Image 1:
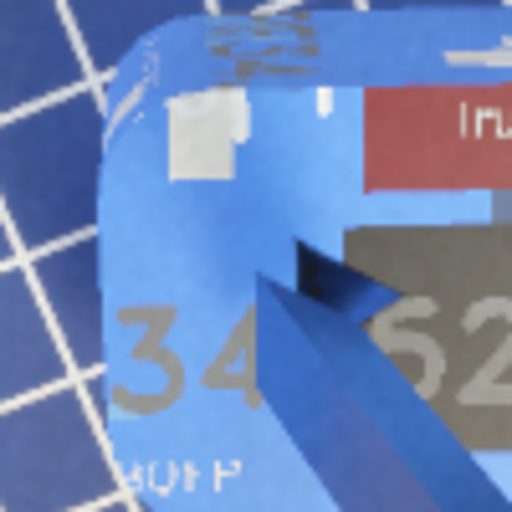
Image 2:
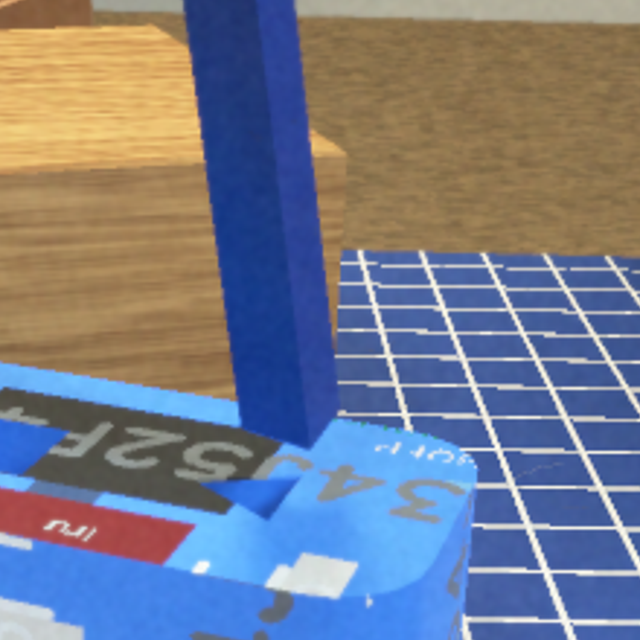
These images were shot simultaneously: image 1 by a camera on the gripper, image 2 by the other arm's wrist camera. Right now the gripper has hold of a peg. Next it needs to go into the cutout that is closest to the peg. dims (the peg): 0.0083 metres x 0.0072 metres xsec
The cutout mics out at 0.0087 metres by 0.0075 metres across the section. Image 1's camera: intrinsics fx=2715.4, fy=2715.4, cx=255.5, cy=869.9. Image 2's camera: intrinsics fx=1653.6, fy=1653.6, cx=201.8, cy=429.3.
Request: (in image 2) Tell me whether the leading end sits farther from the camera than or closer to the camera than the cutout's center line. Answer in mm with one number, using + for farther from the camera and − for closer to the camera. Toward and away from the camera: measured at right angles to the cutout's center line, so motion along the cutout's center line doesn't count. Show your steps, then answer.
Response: Image 2: leading end at [297, 432], cutout at [255, 491]
Image 1: leading end at [289, 326], cutout at [332, 299]
Let g be the gap along the axis, d the offset away from image 2's camera, and s the offset to the right in image 2
s ≈ 3.2 mm
In image 2 it looks 4.8 mm out along the axis: 0.9 g + 0.44 d - 0.01 s = 4.8
In image 1 it looks 1.2 mm out along the axis: 0.28 g + 0.95 d + 0.11 s = 1.2
Solving: g = 5.8 mm, d = -0.8 mm
Final answer: -0.8
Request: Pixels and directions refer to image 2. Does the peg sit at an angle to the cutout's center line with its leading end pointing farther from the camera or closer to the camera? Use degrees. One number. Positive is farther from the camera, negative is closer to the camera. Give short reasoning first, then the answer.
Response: If it were straight, the peg would be seen about 66° from end-on
It's seen about 68° from end-on
Its back end leans 68 - 66 = 2° farther from the camera, so its leading end points closer to the camera
Final answer: -2
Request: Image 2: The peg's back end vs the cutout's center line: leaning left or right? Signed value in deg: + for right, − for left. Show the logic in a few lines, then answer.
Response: Leading end at [297, 432]
30 mm back along its center line: [251, 54]
If it were straight, that would be at [316, 53]
The difference has a component of 65.7 px left
At about 13.74 px/mm, that's 65.7 / 13.74 = 4.8 mm
Its back end leans asin(4.8 / 30) = 9° that way, so its leading end points right
Final answer: -9
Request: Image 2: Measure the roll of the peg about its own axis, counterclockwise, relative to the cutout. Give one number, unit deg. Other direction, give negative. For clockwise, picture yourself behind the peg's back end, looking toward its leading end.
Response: 0
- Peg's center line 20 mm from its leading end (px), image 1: [353, 410]
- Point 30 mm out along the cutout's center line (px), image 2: [269, 128]
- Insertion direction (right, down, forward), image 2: [-0.02, 0.91, 0.40]
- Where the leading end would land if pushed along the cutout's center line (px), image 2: [294, 497]
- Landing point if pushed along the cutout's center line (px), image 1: [285, 302]
